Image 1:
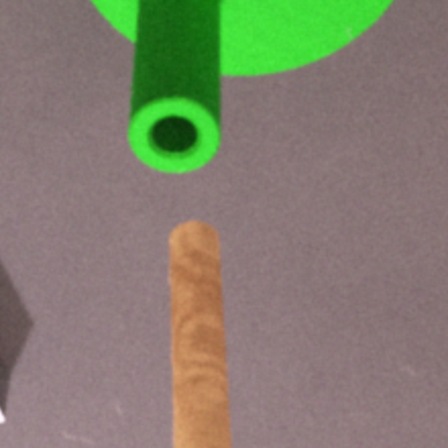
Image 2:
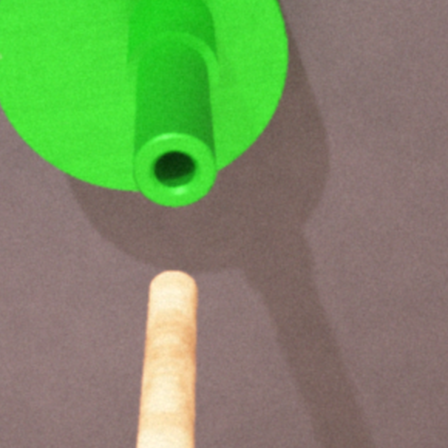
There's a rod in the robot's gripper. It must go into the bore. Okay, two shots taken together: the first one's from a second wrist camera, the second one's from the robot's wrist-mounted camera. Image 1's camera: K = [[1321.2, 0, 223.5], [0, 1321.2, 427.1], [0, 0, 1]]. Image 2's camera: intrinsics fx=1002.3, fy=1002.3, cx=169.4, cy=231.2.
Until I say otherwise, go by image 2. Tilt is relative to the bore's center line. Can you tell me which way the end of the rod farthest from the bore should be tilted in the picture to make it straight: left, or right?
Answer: Right

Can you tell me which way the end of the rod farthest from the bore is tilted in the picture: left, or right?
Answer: Left

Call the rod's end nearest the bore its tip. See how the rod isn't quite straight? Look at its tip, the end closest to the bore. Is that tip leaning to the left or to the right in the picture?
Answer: Right

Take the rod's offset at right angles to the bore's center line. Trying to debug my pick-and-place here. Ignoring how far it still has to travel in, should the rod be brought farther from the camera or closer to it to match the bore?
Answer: Closer

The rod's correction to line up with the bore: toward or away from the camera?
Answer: Toward
